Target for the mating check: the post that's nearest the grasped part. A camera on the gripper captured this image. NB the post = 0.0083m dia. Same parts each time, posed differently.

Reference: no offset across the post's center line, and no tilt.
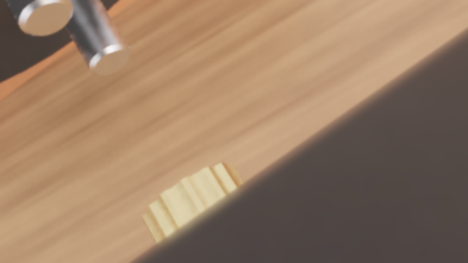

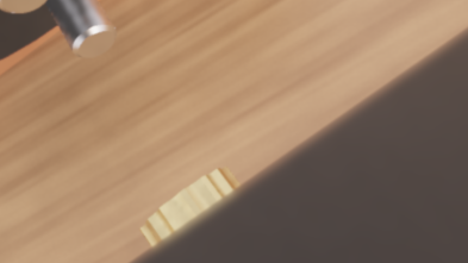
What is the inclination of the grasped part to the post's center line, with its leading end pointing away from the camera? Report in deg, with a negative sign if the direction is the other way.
-6

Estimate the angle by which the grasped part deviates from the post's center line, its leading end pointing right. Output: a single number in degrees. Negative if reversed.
-5

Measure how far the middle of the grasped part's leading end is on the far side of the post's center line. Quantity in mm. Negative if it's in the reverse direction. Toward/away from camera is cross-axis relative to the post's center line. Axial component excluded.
4.3

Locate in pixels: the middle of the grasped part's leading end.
(184, 199)

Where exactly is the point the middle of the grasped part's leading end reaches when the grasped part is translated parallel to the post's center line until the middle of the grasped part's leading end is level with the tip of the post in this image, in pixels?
(100, 57)

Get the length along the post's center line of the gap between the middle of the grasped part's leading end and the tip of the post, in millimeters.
30.3

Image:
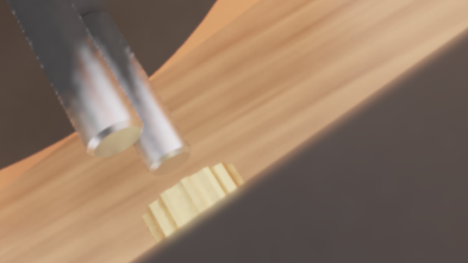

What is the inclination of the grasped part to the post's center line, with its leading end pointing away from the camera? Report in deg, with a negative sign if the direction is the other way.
0

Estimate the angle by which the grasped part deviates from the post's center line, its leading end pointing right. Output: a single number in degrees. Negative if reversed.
0

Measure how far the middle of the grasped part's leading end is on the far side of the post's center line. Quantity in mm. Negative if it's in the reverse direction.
0.0

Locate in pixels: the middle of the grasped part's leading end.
(189, 193)

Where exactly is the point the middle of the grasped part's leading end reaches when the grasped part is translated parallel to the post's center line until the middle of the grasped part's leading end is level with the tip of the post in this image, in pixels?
(172, 164)

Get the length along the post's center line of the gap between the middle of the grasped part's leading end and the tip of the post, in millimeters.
5.8

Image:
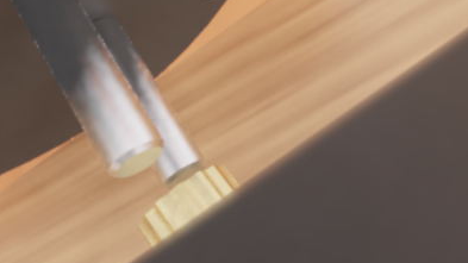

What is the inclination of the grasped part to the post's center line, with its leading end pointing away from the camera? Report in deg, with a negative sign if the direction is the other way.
1

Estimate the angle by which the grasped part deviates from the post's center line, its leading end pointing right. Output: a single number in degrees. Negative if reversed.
-5

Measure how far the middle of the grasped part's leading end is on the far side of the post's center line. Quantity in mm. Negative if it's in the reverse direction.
0.6

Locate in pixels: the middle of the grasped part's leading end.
(183, 198)

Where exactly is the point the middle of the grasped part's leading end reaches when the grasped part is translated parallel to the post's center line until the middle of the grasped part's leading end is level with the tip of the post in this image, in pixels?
(175, 185)

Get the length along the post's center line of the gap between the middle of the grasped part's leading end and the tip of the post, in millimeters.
2.5
